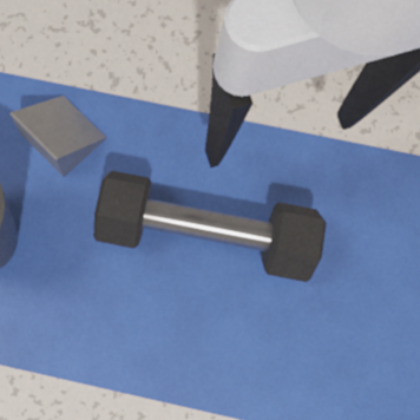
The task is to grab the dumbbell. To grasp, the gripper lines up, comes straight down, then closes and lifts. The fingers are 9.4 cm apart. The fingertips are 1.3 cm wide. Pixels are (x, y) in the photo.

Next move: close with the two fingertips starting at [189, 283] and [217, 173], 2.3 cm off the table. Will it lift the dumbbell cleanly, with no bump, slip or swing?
Yes.
